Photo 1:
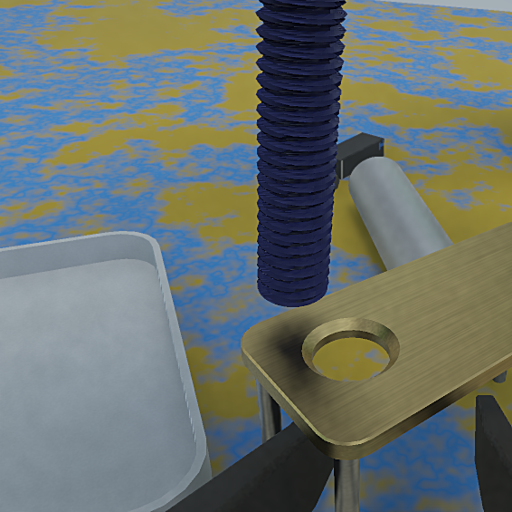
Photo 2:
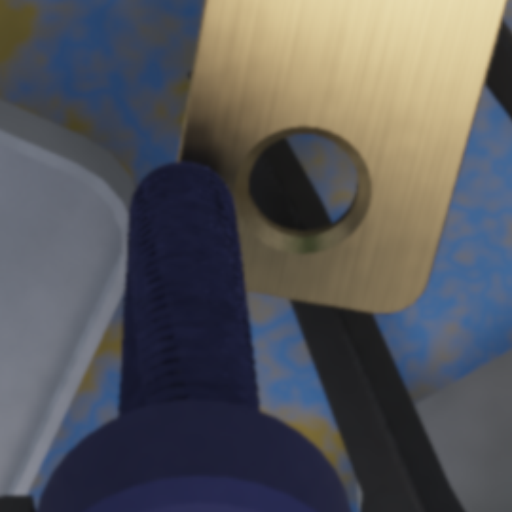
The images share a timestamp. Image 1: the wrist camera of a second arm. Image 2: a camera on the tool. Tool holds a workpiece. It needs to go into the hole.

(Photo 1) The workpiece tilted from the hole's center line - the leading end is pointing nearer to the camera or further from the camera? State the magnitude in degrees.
Further, 2°
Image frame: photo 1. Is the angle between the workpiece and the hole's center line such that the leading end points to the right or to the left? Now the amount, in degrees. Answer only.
Left, 4°
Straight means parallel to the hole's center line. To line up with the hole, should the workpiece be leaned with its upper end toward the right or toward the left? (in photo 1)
Its upper end should be leaned toward the left.
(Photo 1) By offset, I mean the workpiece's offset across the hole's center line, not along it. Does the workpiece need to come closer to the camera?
Yes.
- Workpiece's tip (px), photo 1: x=293, y=287
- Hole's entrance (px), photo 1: x=351, y=347
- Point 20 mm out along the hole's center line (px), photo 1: x=351, y=269
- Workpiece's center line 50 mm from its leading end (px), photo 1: x=300, y=66
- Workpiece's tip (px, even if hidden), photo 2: x=182, y=209
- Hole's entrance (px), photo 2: x=303, y=191
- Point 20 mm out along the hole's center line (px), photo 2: x=306, y=246
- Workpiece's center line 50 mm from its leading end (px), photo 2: x=188, y=364
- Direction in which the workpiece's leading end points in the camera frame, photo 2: [-0.07, -0.46, 0.88]
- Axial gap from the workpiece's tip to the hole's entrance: 7 mm
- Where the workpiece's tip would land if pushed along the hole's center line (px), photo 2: x=184, y=191
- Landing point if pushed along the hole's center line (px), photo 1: x=294, y=312
